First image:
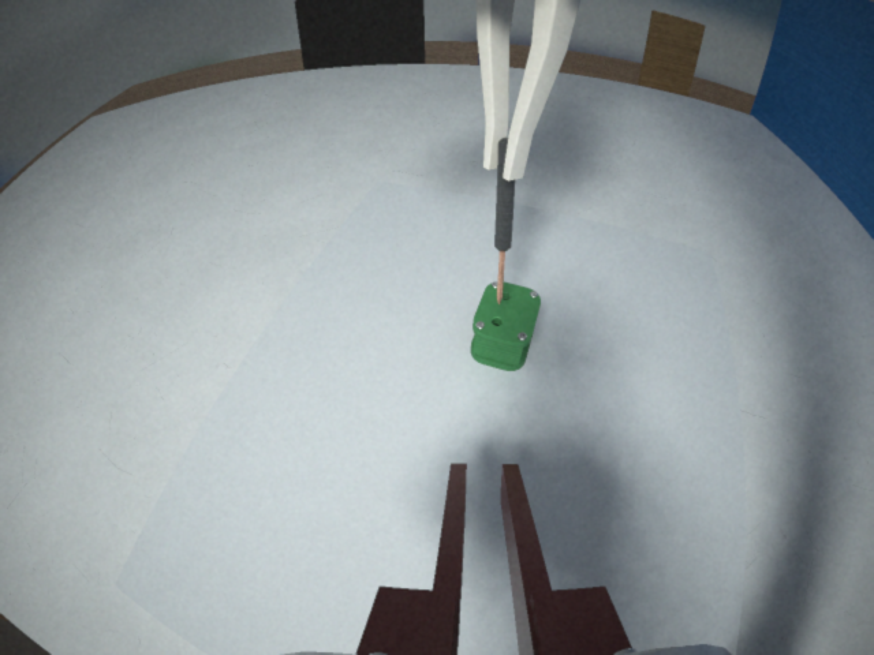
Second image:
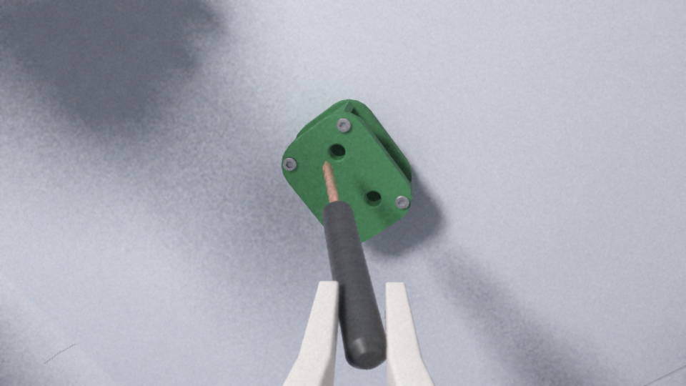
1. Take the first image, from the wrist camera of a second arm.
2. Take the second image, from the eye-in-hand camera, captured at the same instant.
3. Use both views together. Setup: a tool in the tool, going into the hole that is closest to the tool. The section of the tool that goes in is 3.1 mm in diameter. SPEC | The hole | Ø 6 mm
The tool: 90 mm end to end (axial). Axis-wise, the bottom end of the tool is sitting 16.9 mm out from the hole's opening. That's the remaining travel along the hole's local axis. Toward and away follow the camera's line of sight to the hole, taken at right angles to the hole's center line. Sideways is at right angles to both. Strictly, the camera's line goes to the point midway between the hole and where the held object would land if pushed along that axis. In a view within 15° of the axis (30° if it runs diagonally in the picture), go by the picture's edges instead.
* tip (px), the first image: (499, 304)
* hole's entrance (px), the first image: (497, 321)
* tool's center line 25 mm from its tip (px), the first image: (501, 263)
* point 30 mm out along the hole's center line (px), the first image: (502, 284)
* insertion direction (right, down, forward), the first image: [0.01, 0.65, 0.76]
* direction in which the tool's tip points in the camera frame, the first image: [0.02, 0.83, 0.56]
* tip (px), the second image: (326, 161)
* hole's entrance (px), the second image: (337, 152)
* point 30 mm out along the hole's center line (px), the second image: (325, 180)
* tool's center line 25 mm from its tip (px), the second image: (333, 197)
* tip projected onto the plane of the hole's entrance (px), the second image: (332, 147)
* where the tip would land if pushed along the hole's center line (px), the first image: (496, 324)

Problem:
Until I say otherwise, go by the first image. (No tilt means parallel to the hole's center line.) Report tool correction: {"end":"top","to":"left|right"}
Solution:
{"end":"top","to":"right"}

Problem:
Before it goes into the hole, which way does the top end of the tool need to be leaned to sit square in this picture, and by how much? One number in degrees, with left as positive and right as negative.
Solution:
-4°

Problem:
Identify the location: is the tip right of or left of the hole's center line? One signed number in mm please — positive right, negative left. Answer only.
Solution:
0

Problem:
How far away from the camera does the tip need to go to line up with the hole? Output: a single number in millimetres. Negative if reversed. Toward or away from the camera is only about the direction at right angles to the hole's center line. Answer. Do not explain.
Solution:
3

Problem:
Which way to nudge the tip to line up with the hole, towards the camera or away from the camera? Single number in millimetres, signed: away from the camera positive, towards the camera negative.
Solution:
3

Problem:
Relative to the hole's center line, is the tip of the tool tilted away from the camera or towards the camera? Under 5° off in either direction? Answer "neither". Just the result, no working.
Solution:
towards

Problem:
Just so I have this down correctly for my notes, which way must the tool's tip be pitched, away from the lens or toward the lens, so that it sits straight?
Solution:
Away
